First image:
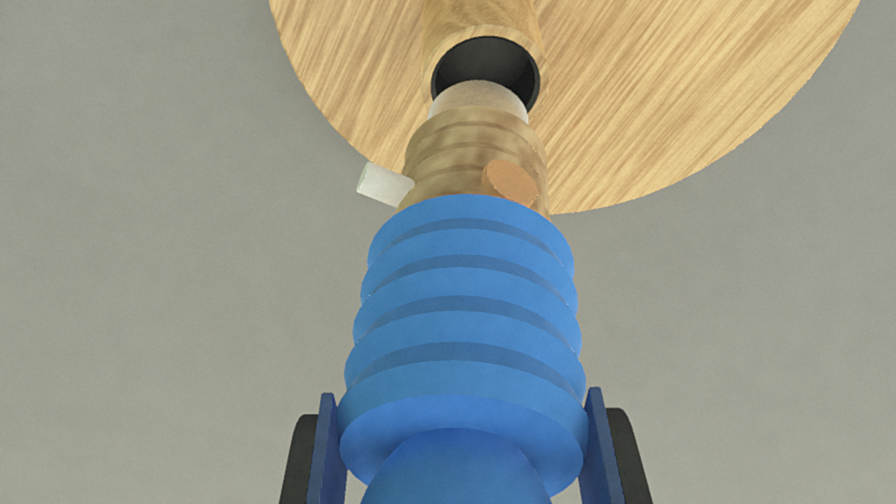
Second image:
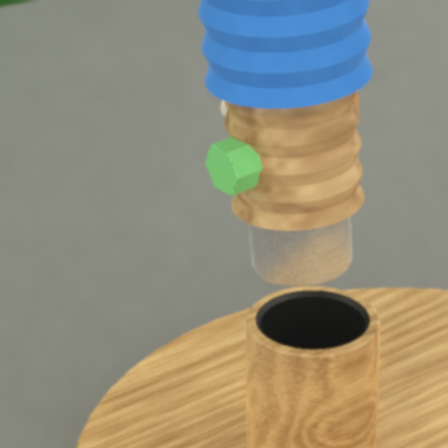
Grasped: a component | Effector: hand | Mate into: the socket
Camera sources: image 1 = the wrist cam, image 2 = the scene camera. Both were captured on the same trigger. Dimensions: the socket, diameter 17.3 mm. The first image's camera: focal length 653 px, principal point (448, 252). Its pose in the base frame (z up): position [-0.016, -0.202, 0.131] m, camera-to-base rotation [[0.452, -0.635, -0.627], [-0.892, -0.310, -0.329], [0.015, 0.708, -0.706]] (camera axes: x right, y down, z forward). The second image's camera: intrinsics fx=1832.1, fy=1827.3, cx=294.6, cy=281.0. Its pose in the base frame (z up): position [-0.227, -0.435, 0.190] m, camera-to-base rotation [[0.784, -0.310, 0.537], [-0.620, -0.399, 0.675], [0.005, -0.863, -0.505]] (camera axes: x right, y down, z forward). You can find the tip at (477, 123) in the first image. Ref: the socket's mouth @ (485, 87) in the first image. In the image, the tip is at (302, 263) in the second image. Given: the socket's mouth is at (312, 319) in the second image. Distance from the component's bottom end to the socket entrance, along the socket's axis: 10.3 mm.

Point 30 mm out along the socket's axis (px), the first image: (497, 201)
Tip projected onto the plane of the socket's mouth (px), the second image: (302, 317)
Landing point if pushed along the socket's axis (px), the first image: (474, 88)
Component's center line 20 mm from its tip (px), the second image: (294, 150)
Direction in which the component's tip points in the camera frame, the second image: [0.07, 0.87, 0.48]
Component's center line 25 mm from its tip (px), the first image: (472, 230)
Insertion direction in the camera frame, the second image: [0.00, 0.86, 0.51]
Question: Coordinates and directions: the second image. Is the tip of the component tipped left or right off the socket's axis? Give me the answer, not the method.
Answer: Right
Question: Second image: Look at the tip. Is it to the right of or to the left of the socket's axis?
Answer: Left
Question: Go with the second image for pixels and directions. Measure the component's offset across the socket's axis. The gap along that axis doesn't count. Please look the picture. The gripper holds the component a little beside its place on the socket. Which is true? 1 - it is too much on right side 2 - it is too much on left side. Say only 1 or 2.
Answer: 2
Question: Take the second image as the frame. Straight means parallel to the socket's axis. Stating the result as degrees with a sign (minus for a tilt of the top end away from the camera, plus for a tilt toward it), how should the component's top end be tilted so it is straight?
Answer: +2°
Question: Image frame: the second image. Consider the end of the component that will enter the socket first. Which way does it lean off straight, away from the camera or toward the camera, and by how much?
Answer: Toward the camera, 2°
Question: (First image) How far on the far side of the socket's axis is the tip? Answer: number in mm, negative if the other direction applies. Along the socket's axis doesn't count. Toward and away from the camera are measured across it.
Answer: 0
